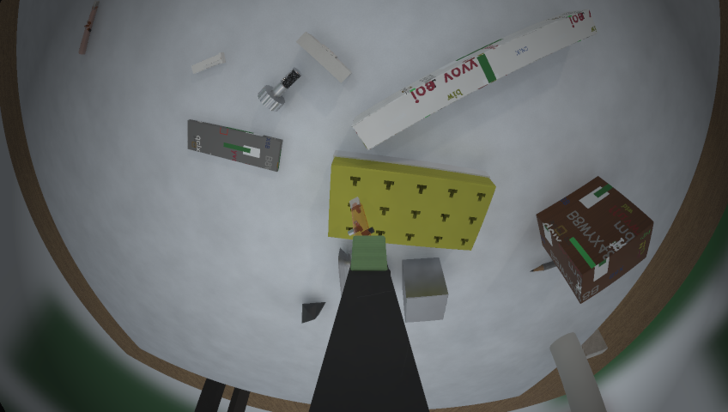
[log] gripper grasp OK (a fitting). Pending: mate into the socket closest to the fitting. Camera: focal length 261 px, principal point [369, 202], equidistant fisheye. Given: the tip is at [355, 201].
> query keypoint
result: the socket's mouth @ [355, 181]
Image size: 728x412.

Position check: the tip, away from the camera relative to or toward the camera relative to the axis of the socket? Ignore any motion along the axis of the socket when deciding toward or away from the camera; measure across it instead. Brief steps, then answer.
Tip at [355, 201], socket at [355, 181]
Gap along the axis ≈ 14.9 mm
Pushed straight in, it lands at [357, 190]
Its miss has a component of 8.4 px away from the camera
Scale that way ≈ 1.34 px/mm
Offset = 8.4 / 1.34 = 6.3 mm
Final answer: Away
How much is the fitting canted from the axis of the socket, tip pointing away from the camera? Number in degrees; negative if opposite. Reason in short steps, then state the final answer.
Tip at [355, 201]
30 mm back along its center line: [361, 232]
If it were straight, that would be at [351, 229]
The difference has a component of 1.2 px away from the camera
At about 1.52 px/mm, that's 1.2 / 1.52 = 0.8 mm
Its tail end leans asin(0.8 / 30) = 2° that way, so its tip points toward the camera
Final answer: -2
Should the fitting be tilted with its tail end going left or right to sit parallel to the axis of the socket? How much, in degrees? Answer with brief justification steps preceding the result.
Tip at [355, 201]
30 mm back along its center line: [361, 232]
If it were straight, that would be at [351, 229]
The difference has a component of 10.5 px right
At about 1.89 px/mm, that's 10.5 / 1.89 = 5.6 mm
Its tail end leans asin(5.6 / 30) = 11° that way, so its tip points left
Final answer: 11 degrees left
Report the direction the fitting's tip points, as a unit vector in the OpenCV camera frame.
[-0.15, -0.54, 0.83]
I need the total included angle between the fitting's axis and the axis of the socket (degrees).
11
